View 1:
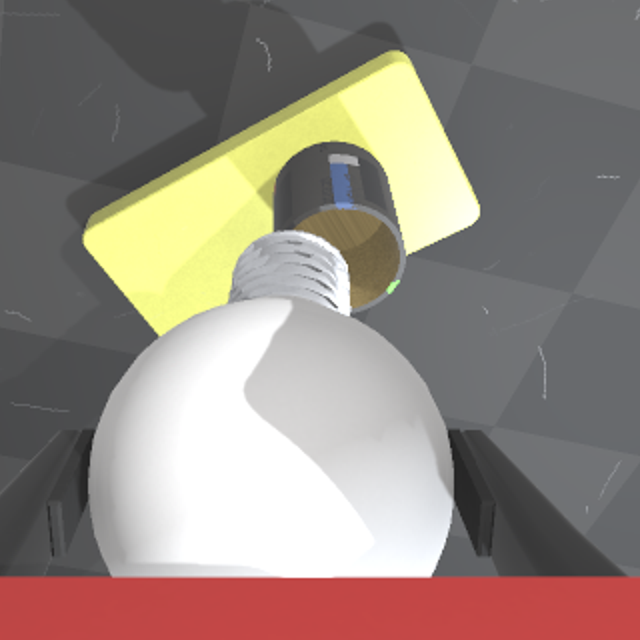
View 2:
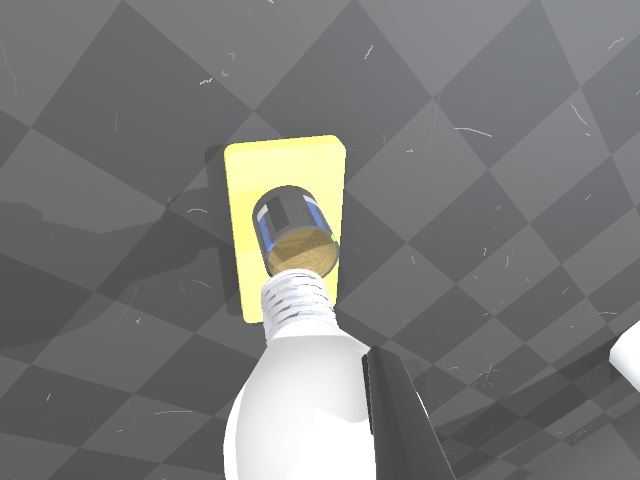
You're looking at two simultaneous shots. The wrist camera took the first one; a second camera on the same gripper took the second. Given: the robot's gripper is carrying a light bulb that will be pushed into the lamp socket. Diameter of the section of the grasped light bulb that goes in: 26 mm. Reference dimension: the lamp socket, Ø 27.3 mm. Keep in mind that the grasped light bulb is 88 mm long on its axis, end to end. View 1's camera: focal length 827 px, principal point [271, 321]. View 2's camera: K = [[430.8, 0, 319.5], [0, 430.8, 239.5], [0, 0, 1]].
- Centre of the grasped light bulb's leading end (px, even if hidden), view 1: [291, 278]
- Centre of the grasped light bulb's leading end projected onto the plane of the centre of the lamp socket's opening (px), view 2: [288, 278]
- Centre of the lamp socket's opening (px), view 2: [303, 258]
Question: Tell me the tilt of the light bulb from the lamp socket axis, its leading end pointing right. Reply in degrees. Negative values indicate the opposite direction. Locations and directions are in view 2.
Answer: 4.1
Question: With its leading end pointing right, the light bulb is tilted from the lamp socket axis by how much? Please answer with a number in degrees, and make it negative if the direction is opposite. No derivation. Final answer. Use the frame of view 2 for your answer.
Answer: 4.1
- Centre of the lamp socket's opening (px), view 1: [339, 261]
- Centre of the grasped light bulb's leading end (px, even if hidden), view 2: [292, 291]
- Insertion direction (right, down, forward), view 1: [0.00, -0.60, 0.80]
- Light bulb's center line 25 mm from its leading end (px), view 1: [284, 347]
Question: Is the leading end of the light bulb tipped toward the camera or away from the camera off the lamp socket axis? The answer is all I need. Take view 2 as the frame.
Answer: Toward
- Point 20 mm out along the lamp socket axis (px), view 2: [316, 292]
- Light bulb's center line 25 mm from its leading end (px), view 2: [305, 344]
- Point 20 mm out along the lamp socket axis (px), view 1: [346, 313]
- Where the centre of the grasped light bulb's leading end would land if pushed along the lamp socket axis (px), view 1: [291, 260]
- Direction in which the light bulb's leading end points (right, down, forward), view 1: [0.08, -0.58, 0.81]
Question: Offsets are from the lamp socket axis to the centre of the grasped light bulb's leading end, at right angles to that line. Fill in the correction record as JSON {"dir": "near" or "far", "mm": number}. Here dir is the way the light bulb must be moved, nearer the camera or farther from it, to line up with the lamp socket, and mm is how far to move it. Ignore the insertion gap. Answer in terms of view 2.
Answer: {"dir": "near", "mm": 7.5}
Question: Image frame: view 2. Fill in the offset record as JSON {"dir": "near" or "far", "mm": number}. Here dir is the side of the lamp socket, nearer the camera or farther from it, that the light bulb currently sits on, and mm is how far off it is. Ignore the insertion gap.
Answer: {"dir": "far", "mm": 7.5}
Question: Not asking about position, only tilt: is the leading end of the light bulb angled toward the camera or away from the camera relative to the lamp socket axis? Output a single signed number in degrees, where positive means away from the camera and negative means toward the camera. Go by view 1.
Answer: 1.8
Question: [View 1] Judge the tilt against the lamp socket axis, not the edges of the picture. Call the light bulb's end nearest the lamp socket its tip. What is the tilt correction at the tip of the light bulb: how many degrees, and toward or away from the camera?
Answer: 1.8° toward the camera
